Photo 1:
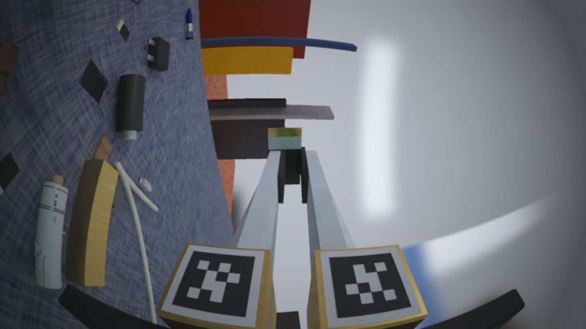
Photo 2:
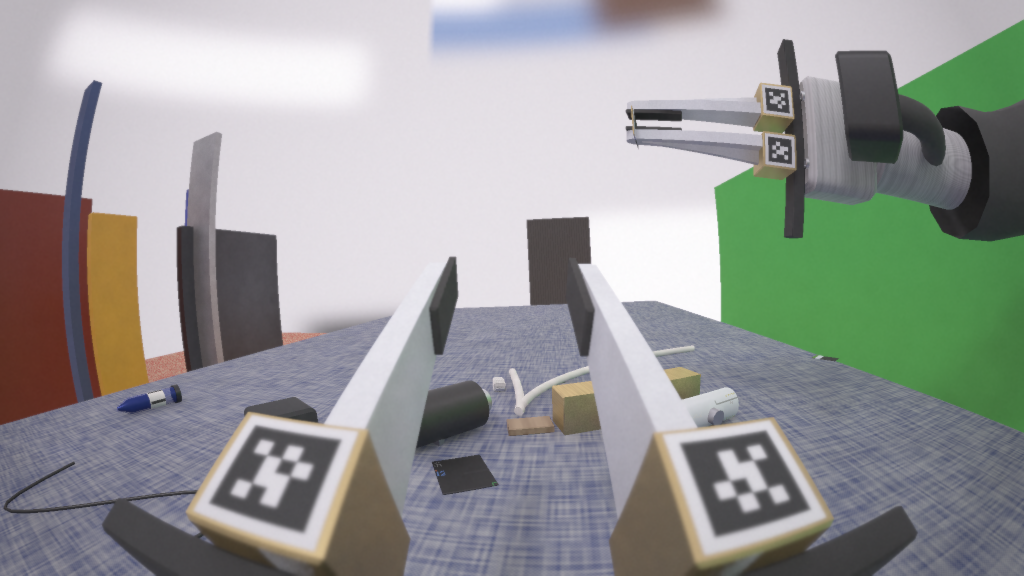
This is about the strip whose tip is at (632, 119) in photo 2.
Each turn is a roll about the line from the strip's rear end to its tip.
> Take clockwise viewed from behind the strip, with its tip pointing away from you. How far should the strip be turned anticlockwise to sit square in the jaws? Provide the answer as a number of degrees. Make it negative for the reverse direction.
4.9

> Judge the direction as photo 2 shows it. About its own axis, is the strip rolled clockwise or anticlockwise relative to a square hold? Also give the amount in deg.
anticlockwise, 4.9°
